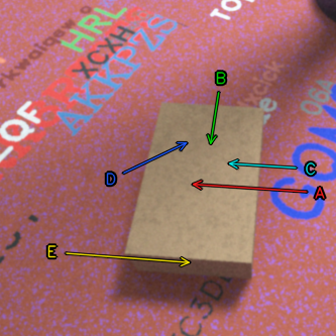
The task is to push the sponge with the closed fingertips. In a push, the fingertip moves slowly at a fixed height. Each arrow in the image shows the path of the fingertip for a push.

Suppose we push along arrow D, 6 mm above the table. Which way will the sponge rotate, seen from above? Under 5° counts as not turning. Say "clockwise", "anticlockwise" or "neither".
clockwise
